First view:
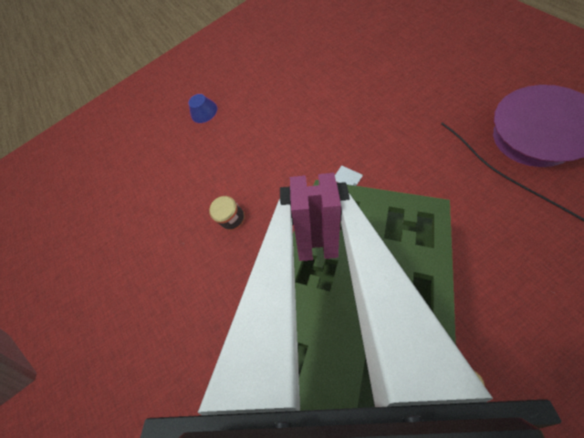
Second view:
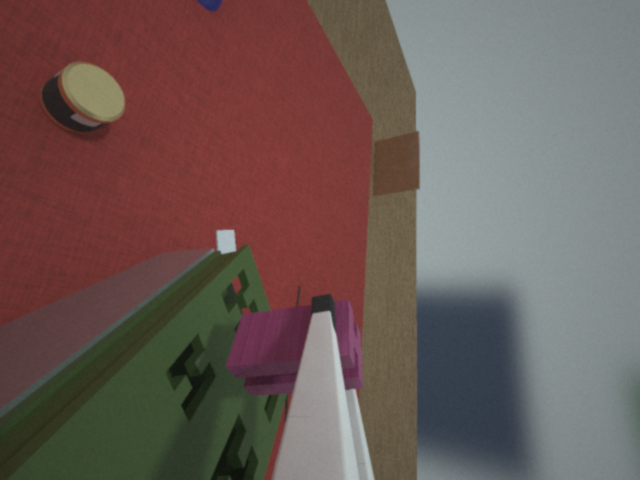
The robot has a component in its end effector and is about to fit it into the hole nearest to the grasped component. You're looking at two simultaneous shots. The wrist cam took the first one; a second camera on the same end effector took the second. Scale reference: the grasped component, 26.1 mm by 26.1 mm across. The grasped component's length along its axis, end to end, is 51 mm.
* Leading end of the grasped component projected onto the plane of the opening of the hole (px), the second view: (201, 360)
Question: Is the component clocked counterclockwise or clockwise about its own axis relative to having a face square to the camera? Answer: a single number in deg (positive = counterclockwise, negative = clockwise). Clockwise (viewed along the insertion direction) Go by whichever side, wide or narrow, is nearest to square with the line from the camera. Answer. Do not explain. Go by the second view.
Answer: -33
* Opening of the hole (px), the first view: (316, 271)
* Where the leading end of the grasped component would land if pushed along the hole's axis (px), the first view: (317, 262)
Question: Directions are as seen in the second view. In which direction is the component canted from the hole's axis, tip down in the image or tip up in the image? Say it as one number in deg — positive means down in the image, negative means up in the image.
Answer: -1
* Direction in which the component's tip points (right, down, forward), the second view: [-0.96, 0.18, 0.22]
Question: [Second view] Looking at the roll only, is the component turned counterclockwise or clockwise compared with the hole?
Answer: Counterclockwise
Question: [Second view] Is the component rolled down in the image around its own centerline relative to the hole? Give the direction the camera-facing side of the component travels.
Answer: Yes
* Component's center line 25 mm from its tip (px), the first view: (315, 220)
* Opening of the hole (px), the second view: (194, 374)
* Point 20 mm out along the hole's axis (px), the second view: (234, 369)
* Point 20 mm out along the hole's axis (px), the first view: (316, 255)
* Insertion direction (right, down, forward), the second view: [-0.96, 0.19, 0.18]
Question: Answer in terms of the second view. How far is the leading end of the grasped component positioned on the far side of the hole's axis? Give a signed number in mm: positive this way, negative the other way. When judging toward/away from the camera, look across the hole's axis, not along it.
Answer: +5.2
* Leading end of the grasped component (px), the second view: (247, 354)
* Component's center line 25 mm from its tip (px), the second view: (297, 349)
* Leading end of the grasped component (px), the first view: (316, 243)
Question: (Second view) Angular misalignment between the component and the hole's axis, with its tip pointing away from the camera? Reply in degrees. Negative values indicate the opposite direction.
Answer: +2
